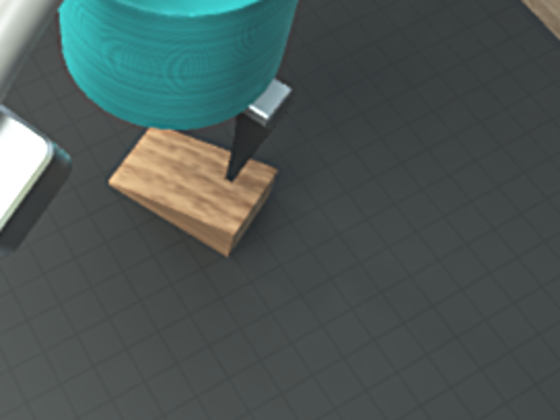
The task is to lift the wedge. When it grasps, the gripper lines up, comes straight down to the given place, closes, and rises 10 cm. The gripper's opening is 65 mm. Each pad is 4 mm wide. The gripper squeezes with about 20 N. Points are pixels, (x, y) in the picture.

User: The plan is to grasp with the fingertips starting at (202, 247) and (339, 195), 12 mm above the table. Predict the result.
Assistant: A finger catches its edge, and pushes it aside.
